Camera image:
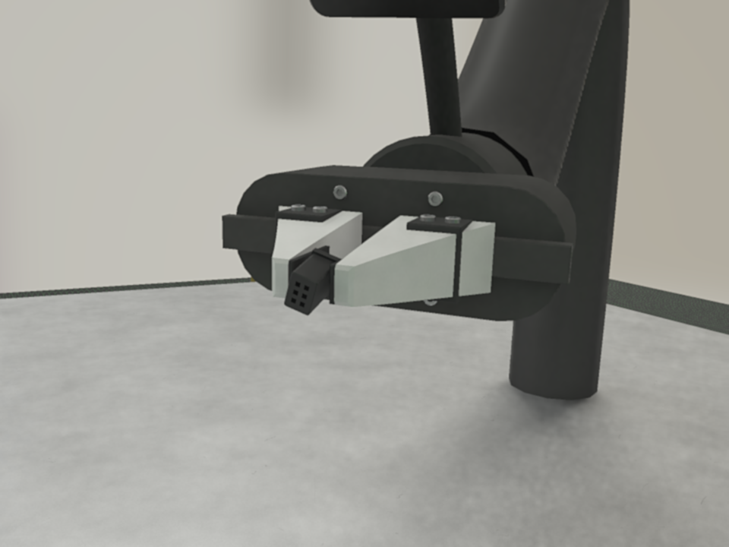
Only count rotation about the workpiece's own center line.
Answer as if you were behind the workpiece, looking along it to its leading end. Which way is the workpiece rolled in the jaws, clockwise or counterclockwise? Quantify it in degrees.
Counterclockwise, 18°
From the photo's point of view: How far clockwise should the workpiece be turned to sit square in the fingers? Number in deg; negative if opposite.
-18
